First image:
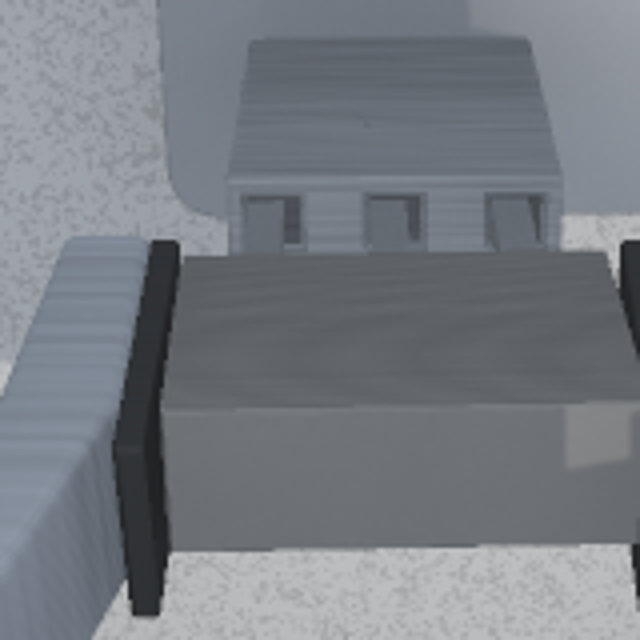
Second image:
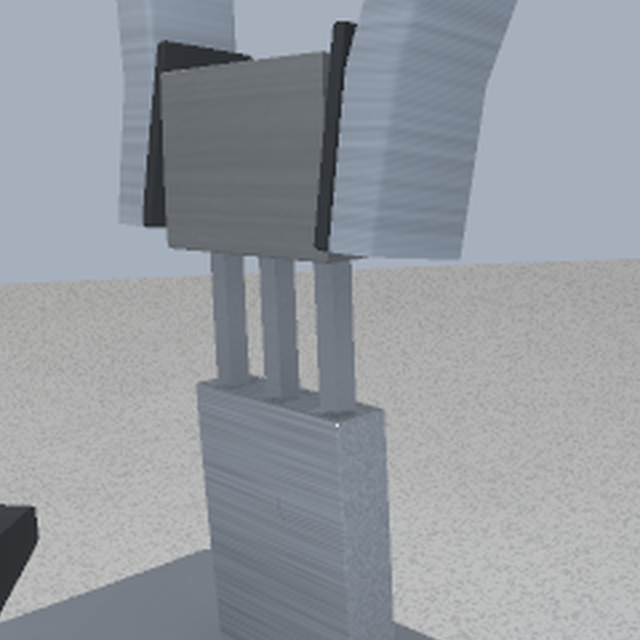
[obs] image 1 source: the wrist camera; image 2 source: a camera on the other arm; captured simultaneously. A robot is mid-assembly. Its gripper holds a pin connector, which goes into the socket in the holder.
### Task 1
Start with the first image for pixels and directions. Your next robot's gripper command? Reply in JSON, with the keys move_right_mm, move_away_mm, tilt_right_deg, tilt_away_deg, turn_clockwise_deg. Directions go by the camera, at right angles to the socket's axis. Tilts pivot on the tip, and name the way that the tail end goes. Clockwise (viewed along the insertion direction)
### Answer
{"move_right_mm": 0.7, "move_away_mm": 0.9, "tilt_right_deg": -1, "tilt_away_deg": -2, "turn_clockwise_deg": 0}
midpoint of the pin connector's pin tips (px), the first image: (387, 216)
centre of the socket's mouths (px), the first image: (395, 222)
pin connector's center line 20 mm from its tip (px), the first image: (394, 310)
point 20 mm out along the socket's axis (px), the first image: (398, 310)
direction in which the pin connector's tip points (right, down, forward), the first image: [-0.04, -0.49, 0.87]
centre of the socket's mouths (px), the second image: (284, 395)
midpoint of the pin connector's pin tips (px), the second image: (282, 394)
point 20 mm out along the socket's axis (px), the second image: (276, 262)
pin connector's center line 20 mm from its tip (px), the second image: (276, 259)
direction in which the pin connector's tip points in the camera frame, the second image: [0.03, 0.99, 0.15]
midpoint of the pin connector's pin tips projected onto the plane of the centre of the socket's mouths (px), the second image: (283, 397)
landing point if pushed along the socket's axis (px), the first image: (387, 214)
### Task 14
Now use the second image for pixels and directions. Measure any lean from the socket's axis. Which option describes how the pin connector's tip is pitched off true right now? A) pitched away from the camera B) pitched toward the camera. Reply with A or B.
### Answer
B
